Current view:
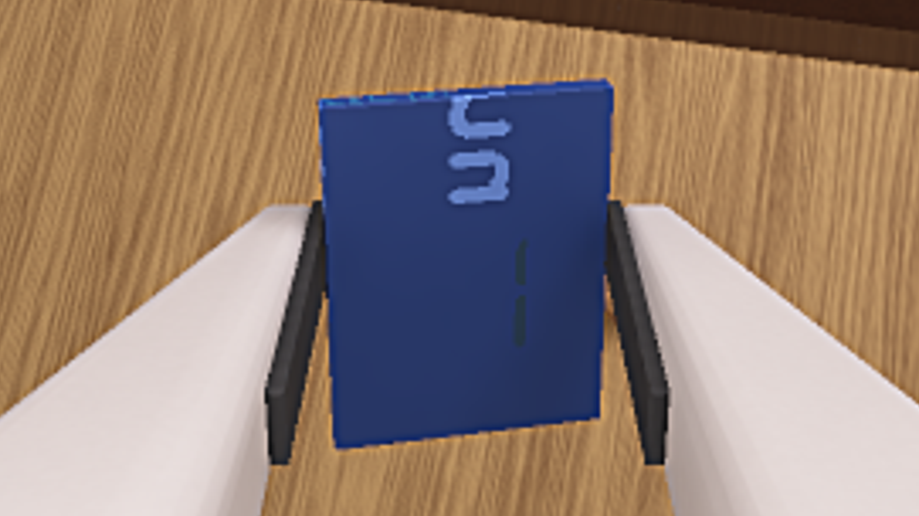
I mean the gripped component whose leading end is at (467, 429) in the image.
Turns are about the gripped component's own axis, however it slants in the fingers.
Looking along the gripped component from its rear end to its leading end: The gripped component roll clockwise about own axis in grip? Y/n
no
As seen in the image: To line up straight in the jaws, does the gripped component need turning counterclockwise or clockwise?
clockwise
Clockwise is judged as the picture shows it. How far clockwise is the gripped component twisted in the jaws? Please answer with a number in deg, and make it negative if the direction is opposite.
-12
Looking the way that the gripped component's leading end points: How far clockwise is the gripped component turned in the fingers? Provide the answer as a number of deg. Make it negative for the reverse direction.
-12
